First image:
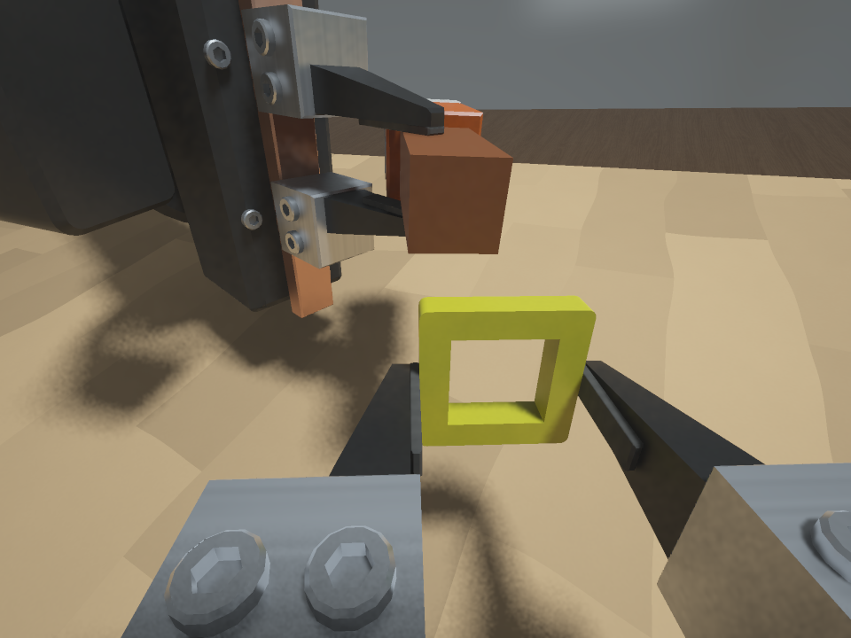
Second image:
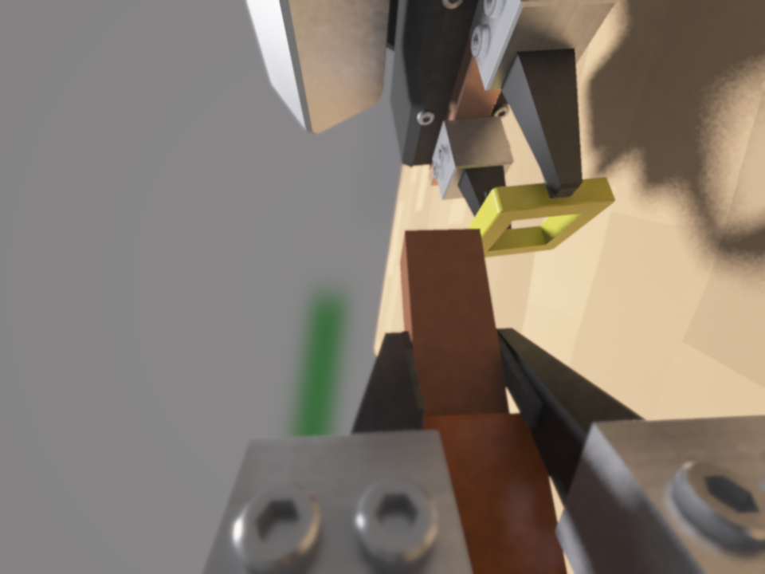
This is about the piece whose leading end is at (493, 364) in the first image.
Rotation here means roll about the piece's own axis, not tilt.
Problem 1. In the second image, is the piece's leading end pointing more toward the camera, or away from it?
toward
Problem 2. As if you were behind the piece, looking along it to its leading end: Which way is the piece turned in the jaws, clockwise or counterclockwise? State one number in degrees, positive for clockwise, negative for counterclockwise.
0
